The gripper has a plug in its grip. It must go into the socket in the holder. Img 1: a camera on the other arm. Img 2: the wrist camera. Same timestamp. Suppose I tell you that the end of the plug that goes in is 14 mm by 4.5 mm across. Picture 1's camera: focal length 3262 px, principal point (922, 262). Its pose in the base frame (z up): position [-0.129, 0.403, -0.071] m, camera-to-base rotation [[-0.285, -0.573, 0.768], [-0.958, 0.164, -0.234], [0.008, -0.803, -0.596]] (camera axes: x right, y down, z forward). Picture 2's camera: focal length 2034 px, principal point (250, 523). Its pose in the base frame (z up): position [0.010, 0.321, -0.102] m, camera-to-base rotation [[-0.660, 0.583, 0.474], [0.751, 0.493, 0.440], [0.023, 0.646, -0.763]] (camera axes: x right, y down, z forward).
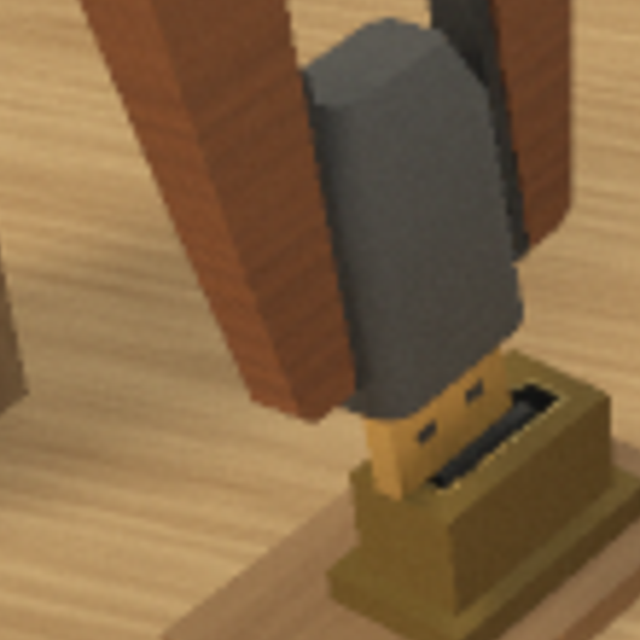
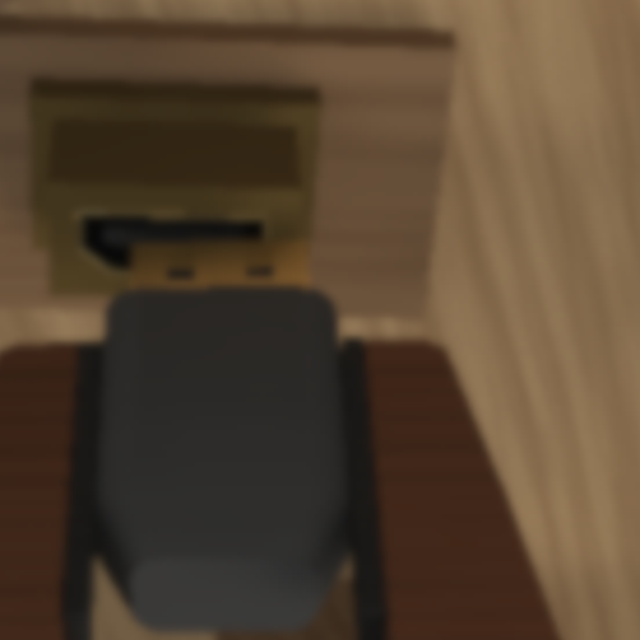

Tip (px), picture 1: (437, 447)
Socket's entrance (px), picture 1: (481, 432)
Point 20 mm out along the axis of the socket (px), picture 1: (462, 235)
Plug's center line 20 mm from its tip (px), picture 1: (397, 241)
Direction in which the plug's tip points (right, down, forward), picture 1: [0.07, 0.83, 0.55]
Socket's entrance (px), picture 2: (172, 244)
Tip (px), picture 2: (220, 261)
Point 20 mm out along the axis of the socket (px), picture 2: (171, 393)
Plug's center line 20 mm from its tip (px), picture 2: (222, 432)
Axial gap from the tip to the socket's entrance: 0.4 mm
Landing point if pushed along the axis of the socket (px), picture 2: (220, 259)
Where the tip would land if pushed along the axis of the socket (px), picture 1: (437, 451)

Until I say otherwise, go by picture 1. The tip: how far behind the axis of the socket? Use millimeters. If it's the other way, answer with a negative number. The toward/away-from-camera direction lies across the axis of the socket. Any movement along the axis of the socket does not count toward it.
-1.8

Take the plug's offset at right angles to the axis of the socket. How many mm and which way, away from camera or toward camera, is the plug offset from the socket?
1.8 mm toward the camera.

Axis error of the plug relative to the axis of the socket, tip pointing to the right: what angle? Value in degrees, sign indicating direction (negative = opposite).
4

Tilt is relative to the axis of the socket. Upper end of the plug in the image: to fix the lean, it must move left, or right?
right

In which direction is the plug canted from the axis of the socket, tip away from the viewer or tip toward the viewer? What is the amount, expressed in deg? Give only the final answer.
4 degrees toward

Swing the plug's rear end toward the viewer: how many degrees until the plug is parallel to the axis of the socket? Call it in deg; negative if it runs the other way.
4

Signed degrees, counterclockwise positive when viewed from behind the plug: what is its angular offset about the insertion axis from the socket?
+3

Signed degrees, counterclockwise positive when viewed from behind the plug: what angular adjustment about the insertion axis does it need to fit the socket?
-3

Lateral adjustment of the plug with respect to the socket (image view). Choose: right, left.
Right

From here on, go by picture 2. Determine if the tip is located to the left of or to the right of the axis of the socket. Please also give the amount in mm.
3.8 mm right

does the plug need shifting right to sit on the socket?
no
